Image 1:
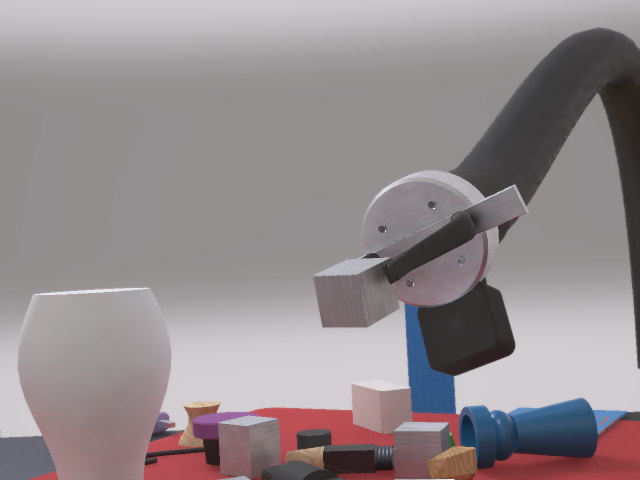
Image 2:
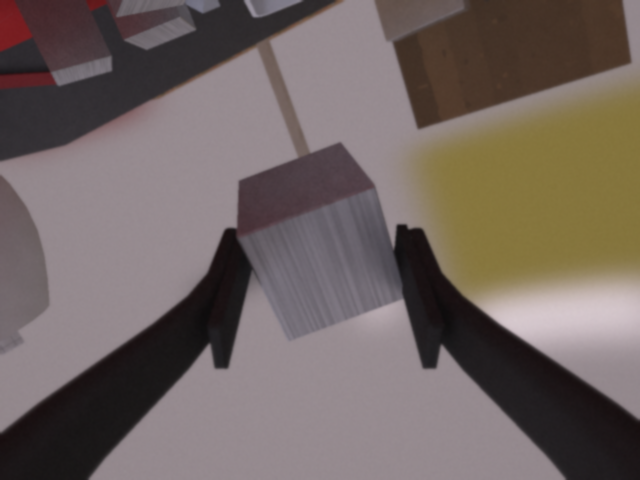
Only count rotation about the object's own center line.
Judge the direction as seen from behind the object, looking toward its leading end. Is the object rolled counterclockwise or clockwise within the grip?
counterclockwise
